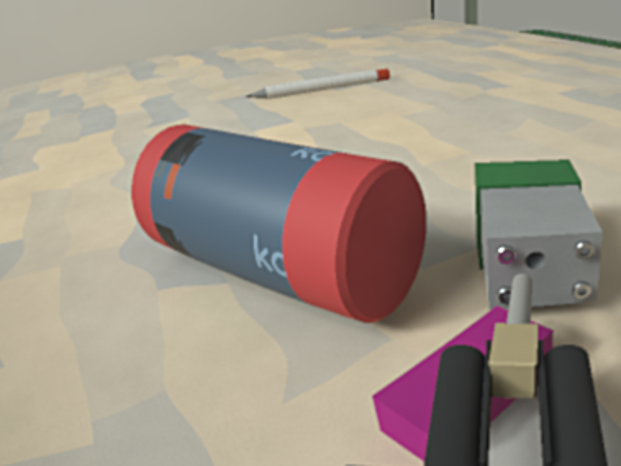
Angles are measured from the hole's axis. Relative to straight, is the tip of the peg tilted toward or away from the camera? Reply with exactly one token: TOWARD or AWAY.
AWAY
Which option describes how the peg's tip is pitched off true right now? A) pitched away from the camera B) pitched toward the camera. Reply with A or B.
A
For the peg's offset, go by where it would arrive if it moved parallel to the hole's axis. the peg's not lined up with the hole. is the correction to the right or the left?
to the right
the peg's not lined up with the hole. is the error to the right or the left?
to the left
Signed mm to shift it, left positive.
-5.2 mm
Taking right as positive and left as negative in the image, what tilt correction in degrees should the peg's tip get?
-8°
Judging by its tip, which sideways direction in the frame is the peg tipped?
Right
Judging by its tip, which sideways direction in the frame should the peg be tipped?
Left
